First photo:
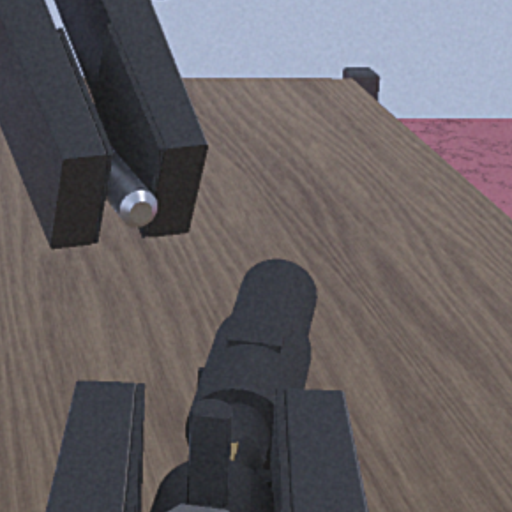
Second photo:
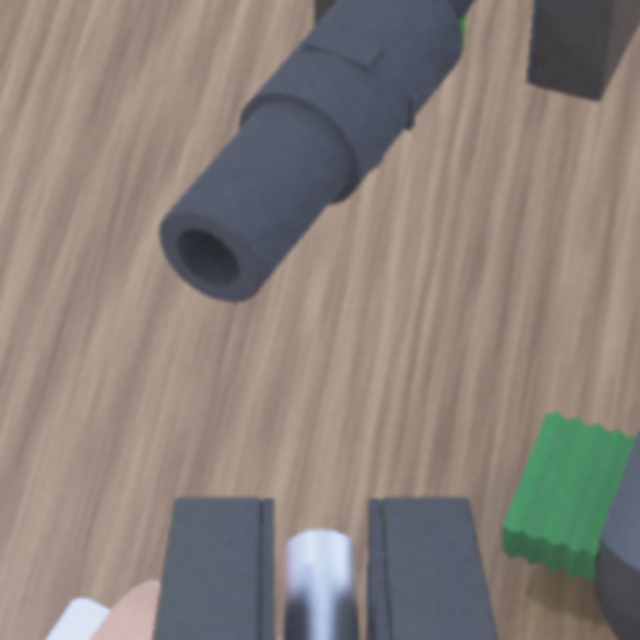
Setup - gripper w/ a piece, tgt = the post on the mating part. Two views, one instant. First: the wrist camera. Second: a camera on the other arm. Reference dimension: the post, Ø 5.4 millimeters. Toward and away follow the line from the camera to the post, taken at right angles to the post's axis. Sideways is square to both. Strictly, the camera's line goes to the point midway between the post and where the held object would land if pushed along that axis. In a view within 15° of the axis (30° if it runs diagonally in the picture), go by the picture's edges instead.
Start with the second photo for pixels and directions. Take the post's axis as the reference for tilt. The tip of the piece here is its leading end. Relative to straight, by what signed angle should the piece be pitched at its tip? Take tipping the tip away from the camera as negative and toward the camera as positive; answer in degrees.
-2°
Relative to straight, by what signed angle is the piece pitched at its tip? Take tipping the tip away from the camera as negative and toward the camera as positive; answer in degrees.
+2°
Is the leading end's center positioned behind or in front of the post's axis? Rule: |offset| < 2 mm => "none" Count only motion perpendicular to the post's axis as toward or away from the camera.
none
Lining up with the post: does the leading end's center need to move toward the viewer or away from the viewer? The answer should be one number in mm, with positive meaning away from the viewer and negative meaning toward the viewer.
-0.1
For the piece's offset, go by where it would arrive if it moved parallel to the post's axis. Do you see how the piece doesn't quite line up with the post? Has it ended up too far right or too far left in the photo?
It's ended up too far left.
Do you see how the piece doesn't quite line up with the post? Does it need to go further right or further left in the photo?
It needs to go further right.
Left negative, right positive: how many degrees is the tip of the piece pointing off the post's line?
-30°
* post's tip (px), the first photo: (141, 212)
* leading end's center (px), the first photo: (279, 292)
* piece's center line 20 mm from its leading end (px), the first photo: (255, 374)
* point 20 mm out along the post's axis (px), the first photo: (191, 273)
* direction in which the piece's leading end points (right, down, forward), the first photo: [0.17, -0.46, 0.87]
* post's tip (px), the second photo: (320, 540)
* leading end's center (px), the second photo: (208, 257)
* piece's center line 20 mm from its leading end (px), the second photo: (331, 111)
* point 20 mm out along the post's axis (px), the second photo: (317, 332)
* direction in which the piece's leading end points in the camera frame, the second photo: [-0.50, 0.65, -0.58]
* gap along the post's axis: 27.8 mm
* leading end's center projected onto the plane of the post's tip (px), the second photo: (201, 541)
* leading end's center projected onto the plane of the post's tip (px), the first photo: (200, 205)
